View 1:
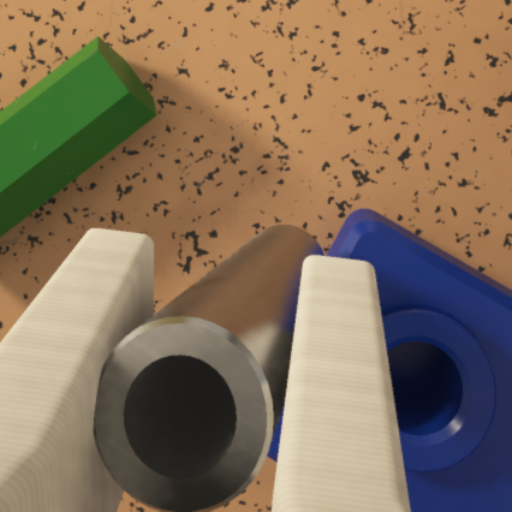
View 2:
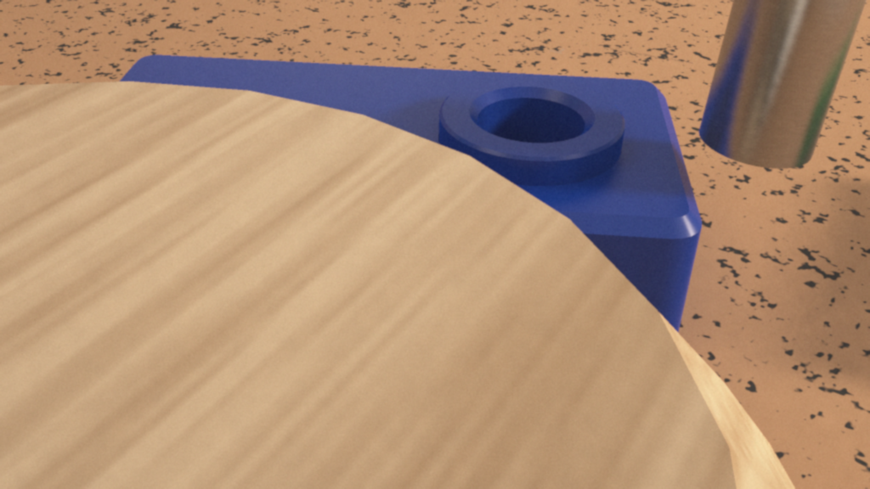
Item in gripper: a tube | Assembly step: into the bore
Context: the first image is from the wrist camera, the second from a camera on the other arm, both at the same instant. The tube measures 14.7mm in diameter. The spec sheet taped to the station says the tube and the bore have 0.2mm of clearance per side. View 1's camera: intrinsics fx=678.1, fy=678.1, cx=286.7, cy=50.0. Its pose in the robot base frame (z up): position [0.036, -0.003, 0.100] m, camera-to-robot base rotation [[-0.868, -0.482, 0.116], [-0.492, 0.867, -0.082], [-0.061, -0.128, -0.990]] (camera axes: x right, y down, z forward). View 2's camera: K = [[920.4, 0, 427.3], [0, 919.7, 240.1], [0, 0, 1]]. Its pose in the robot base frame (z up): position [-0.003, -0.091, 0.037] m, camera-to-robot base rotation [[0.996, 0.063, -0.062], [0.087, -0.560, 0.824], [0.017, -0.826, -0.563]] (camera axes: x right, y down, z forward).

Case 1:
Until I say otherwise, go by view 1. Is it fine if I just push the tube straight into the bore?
No. Swing the tube's back end 3° to the right, pivoting on its leading end. Move the tube 22.6 mm to the right and 19.8 mm toward the bottom of the picture. Then slide it straight in.

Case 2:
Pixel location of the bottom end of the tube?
x=284, y=268

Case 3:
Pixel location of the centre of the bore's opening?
x=418, y=390

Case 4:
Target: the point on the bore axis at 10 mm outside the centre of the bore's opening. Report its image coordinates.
x=427, y=414

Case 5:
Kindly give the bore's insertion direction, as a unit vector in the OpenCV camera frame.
[0.06, 0.13, 0.99]

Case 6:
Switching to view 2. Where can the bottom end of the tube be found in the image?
x=755, y=141

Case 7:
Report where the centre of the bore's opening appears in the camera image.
x=531, y=113

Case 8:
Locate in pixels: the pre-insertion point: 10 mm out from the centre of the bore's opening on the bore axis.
x=537, y=45

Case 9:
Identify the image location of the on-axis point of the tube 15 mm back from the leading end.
x=788, y=33

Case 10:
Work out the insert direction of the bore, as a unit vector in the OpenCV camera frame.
[-0.02, 0.83, 0.56]

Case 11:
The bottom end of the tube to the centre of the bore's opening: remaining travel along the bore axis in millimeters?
0.6 mm

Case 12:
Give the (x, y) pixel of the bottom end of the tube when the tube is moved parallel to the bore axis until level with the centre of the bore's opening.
x=754, y=145

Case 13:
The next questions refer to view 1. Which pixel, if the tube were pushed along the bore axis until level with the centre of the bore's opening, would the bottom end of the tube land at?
x=284, y=267
